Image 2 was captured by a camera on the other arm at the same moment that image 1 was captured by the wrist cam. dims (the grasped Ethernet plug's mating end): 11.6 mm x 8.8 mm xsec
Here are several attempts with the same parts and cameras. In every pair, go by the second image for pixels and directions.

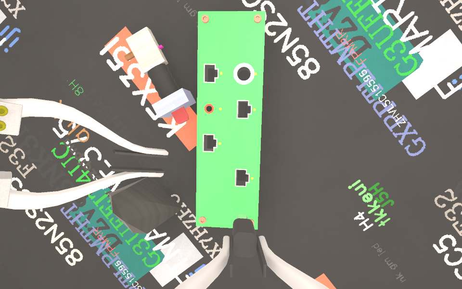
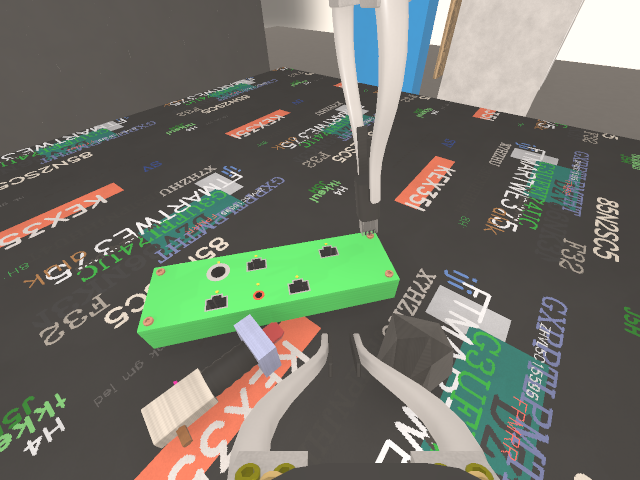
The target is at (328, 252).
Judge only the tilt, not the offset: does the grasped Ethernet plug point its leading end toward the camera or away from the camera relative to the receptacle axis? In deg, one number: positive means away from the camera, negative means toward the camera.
-2
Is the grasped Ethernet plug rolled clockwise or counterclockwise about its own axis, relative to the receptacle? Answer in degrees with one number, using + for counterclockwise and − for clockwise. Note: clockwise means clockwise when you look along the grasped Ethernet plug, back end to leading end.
-2
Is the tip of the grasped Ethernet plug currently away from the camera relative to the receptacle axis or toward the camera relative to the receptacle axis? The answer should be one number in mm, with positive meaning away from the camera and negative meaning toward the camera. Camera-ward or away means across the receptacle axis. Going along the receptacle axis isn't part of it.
12
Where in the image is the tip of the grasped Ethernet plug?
(368, 231)
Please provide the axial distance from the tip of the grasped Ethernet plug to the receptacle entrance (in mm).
12 mm

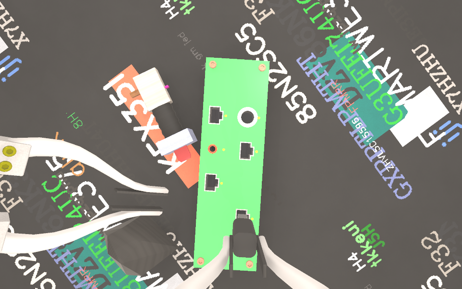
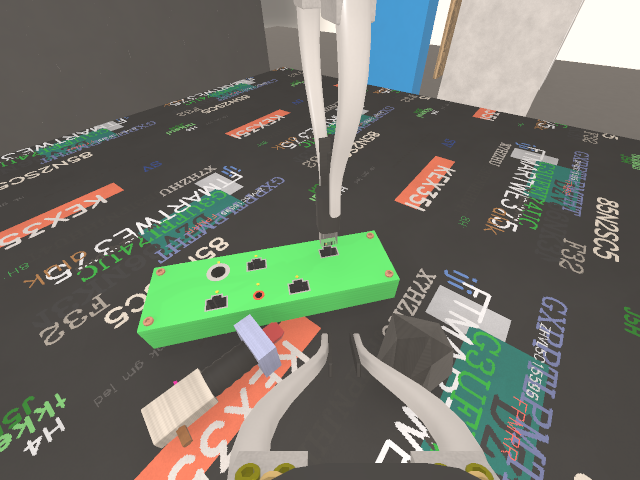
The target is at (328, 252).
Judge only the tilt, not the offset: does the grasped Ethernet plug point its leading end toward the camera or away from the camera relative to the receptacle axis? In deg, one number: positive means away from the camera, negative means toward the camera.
0
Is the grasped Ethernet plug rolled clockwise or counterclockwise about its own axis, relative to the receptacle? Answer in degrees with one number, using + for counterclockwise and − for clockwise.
0
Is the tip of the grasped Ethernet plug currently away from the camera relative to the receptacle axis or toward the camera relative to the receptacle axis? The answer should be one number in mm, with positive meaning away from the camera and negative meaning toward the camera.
0
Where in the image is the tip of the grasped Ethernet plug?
(328, 242)
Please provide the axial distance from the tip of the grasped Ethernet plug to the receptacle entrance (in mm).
10 mm

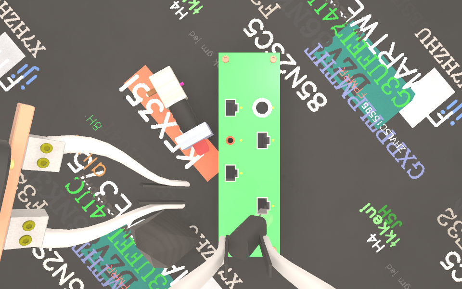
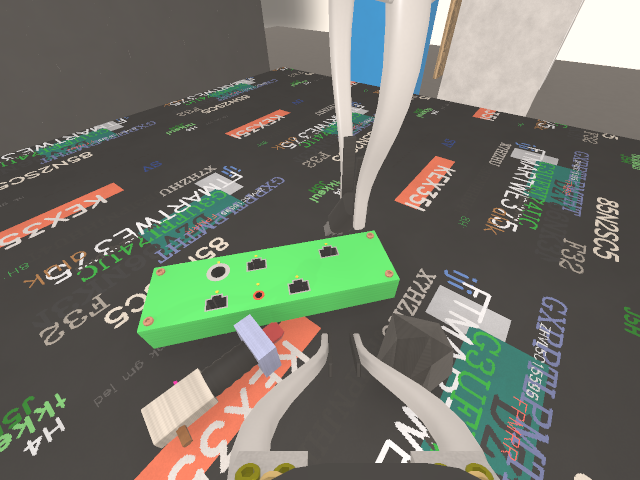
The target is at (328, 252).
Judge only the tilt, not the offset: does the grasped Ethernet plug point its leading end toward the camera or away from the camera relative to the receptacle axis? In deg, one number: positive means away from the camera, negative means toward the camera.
26
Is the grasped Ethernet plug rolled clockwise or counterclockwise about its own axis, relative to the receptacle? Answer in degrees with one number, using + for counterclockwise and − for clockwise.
1
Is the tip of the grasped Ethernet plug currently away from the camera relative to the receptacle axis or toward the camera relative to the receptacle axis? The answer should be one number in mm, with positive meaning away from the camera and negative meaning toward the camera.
1
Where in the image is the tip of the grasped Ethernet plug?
(332, 230)
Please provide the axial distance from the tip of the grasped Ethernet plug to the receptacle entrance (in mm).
21 mm

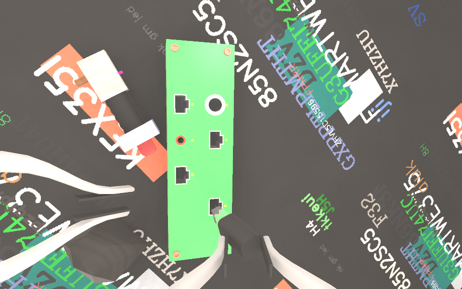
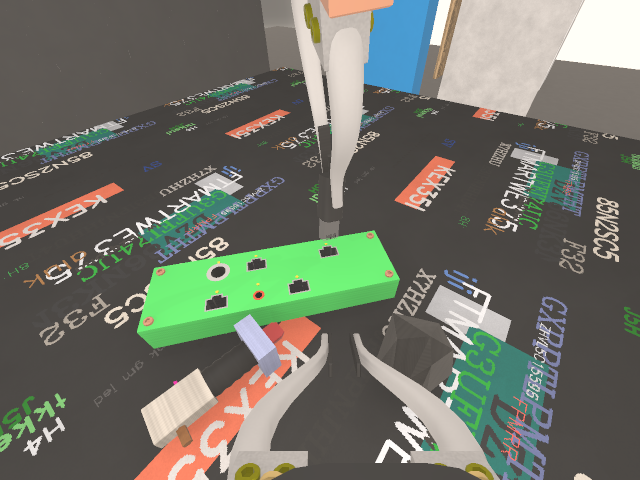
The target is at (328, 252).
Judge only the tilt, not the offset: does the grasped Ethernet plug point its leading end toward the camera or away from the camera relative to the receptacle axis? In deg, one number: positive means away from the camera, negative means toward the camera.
-17
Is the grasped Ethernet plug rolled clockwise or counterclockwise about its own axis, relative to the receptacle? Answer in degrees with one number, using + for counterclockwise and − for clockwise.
17
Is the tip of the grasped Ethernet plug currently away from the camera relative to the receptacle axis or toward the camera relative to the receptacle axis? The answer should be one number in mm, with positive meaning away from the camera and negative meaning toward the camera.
-2
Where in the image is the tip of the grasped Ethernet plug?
(328, 237)
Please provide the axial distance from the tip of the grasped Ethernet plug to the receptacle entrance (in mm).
17 mm
